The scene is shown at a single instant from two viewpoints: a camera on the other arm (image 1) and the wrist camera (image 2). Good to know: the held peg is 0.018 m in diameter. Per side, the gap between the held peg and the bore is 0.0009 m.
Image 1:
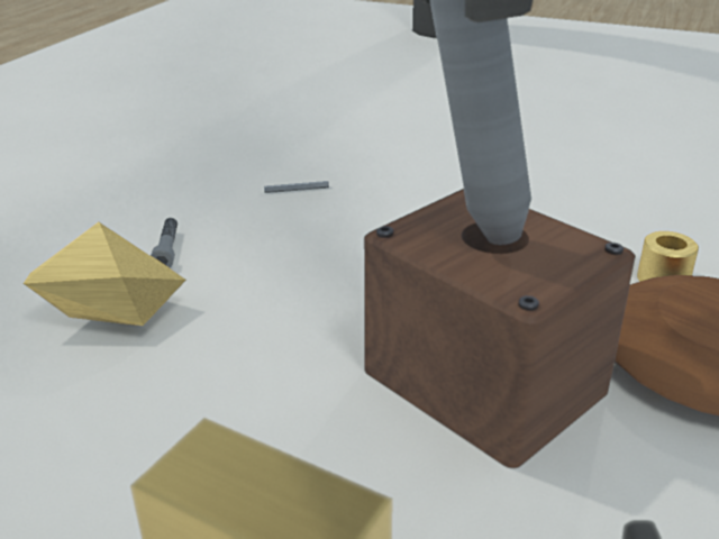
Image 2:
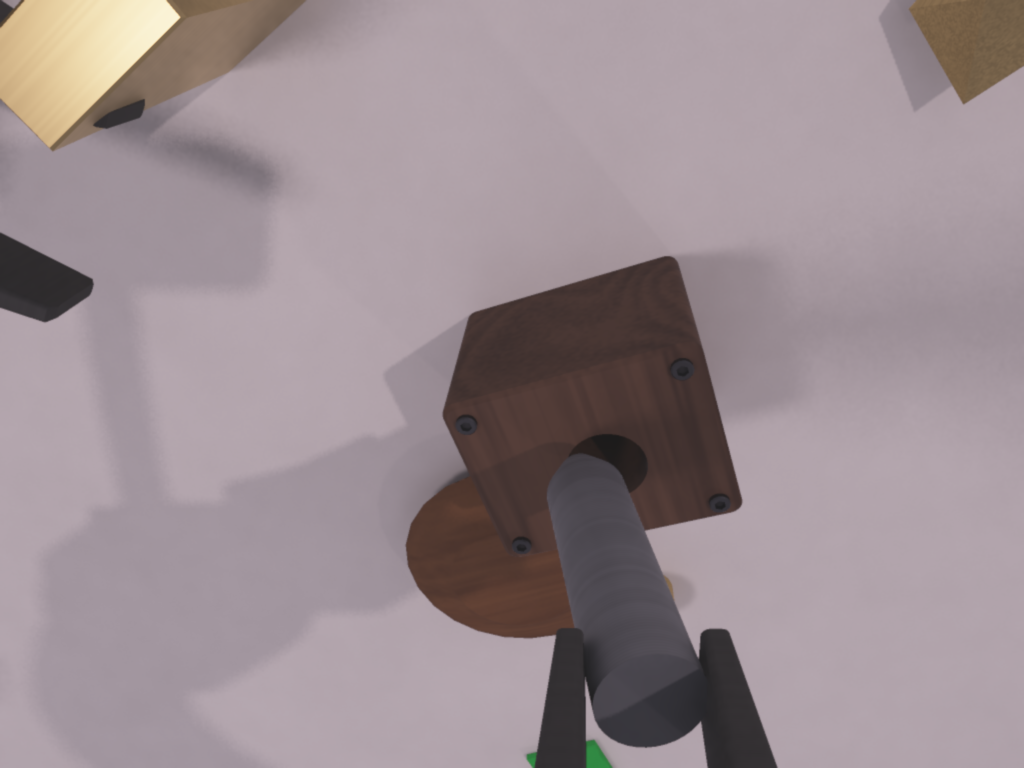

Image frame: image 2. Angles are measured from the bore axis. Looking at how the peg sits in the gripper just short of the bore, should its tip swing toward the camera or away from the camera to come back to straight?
Its tip should swing 9° toward the camera.
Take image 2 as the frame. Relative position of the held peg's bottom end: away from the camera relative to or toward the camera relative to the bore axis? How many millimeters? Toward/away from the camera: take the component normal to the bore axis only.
Toward, 2.0 mm
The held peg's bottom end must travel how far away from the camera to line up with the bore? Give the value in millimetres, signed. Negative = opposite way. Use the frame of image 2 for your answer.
2.0
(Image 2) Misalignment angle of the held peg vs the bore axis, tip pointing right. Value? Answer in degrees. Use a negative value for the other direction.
-9
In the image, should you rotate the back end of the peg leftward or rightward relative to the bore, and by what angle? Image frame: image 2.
Leftward, 9°
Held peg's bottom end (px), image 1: (504, 236)
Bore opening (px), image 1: (495, 236)
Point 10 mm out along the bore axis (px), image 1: (497, 206)
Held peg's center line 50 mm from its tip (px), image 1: (477, 64)
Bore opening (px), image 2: (607, 467)
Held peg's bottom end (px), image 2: (579, 471)
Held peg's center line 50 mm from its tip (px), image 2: (620, 601)
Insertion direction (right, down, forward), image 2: [0.07, -0.52, 0.85]
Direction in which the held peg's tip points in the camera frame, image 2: [-0.07, -0.36, 0.93]
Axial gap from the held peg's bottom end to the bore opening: 4.0 mm
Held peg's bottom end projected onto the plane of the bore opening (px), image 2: (579, 461)
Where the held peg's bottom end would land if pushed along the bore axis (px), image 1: (503, 248)
